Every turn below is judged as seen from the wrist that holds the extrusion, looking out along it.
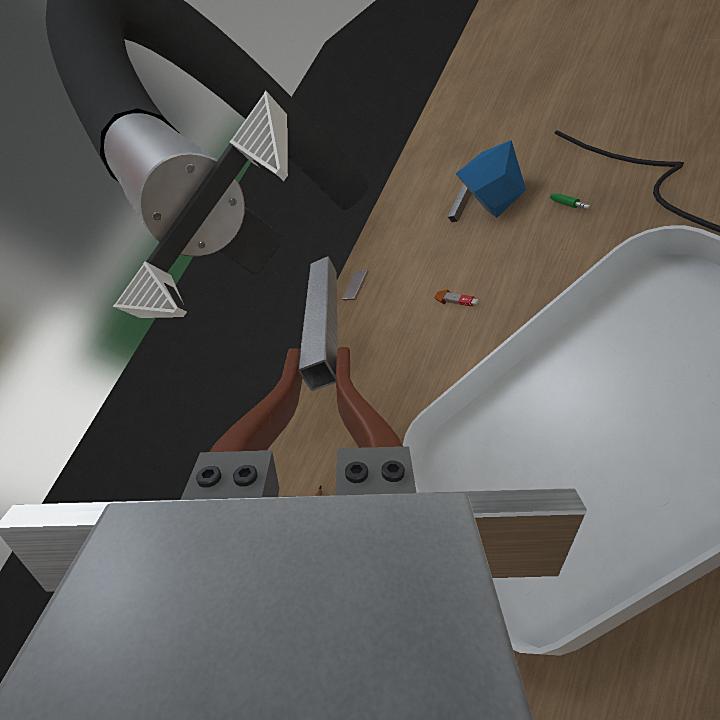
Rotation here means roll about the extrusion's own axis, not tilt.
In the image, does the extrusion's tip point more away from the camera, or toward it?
Away
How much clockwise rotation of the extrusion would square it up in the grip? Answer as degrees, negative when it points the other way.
+21
